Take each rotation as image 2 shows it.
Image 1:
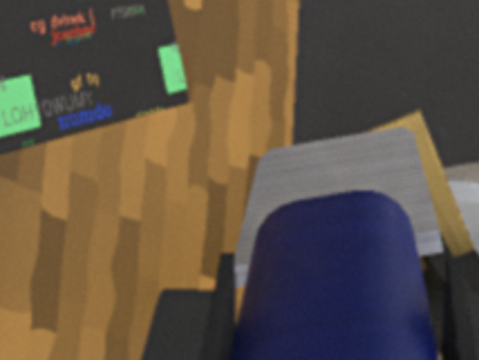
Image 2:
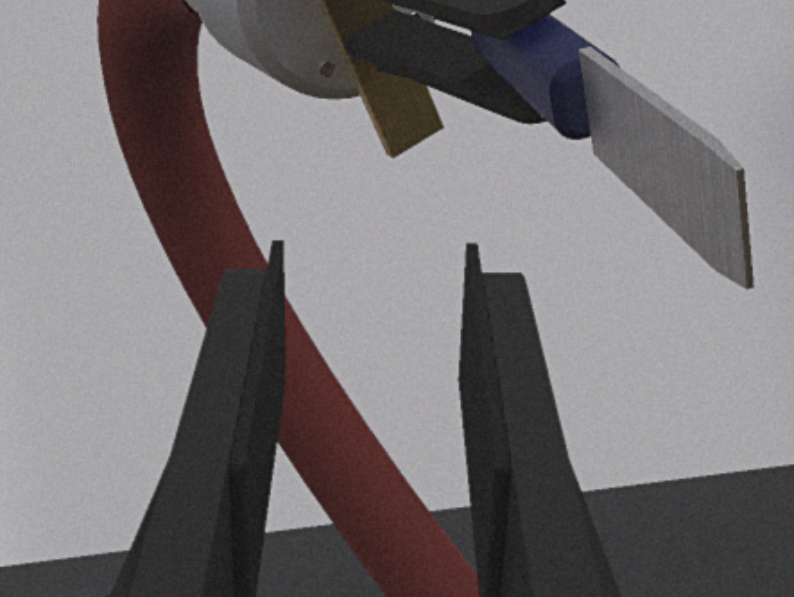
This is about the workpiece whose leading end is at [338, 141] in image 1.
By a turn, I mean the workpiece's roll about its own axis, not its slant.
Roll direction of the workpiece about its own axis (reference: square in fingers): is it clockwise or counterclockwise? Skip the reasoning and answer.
Clockwise
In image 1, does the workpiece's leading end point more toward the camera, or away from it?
Away
